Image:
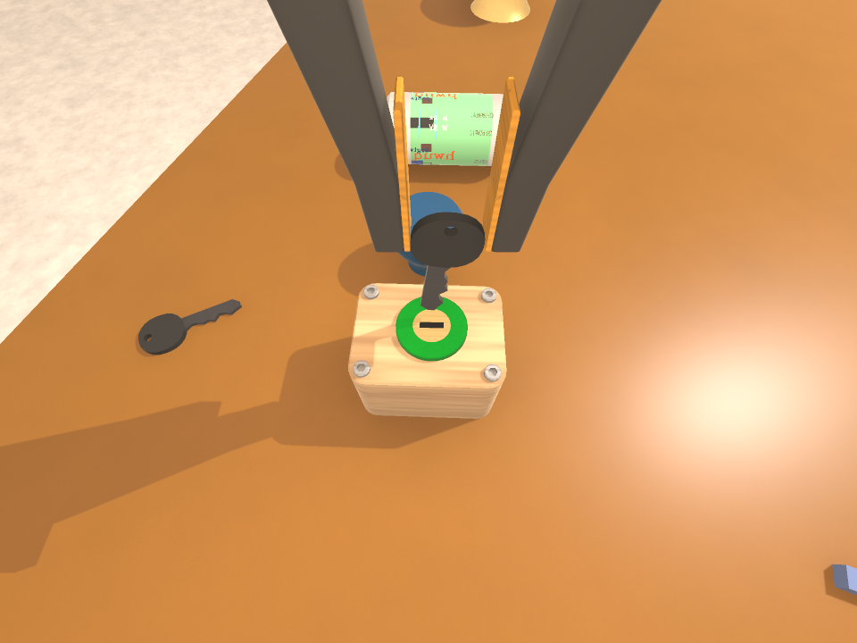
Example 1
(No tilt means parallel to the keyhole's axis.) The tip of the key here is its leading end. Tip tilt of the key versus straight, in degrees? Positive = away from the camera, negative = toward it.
+2°
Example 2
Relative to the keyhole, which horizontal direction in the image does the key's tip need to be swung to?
Right
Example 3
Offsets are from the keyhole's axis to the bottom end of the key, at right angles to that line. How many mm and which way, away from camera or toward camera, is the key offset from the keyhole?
4 mm away from the camera.
